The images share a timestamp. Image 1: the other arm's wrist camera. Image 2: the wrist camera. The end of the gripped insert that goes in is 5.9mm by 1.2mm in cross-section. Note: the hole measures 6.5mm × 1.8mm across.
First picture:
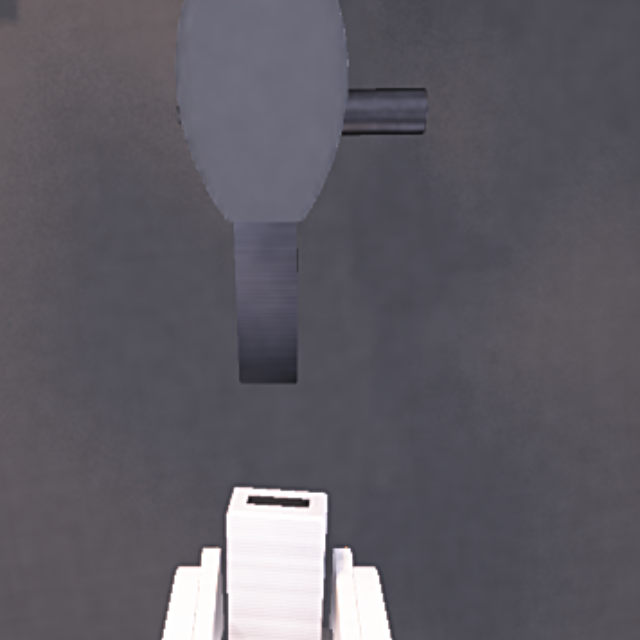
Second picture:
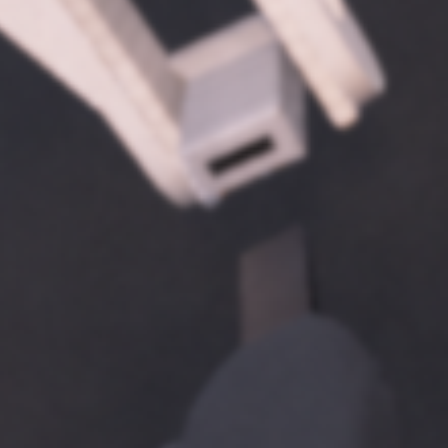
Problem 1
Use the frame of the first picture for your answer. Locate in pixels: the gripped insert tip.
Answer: (268, 381)
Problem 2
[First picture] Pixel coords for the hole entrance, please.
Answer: (278, 501)
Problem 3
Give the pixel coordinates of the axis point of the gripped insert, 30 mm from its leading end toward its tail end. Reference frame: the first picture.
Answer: (262, 66)
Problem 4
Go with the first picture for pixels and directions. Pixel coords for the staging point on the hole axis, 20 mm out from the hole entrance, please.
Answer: (280, 317)
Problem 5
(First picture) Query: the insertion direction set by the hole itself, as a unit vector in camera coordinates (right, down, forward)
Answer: [-0.01, 0.93, 0.38]
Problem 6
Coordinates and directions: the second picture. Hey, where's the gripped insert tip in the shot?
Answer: (274, 244)
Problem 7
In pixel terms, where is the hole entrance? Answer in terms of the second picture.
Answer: (240, 155)
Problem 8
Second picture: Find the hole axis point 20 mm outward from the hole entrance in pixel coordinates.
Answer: (234, 261)
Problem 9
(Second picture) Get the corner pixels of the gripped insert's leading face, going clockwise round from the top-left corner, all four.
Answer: (239, 255), (301, 221), (309, 233), (247, 266)
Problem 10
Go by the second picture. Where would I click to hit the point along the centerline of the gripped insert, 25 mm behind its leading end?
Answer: (286, 410)
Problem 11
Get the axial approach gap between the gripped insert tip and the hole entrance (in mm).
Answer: 11.8 mm
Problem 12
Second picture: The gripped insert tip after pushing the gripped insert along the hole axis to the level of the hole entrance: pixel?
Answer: (275, 183)
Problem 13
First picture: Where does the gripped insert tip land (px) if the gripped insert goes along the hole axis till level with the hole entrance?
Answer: (268, 481)
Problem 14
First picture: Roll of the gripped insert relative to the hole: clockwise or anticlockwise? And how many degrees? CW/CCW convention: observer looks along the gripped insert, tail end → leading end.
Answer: Anticlockwise, 4 degrees
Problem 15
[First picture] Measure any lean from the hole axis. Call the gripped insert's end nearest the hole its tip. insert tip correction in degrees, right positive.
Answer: -2
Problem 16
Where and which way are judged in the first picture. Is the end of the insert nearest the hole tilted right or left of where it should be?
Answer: right
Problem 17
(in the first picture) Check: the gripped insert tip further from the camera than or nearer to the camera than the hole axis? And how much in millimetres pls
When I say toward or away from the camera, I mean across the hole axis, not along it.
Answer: Further, 3.9 mm
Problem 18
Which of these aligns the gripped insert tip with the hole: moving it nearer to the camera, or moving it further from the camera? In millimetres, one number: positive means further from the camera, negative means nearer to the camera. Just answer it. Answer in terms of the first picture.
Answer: -3.9
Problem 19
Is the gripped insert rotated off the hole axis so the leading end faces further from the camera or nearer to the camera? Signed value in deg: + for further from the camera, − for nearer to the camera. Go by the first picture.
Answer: -2
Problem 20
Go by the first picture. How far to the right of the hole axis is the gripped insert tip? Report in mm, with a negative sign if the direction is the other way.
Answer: -1.1
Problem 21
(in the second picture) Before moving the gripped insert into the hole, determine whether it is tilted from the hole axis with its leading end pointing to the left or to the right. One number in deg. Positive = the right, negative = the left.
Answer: -2
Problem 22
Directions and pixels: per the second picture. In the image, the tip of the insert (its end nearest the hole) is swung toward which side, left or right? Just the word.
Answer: left
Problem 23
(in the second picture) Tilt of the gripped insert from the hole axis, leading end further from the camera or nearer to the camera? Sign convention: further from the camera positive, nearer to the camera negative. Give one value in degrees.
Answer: -1
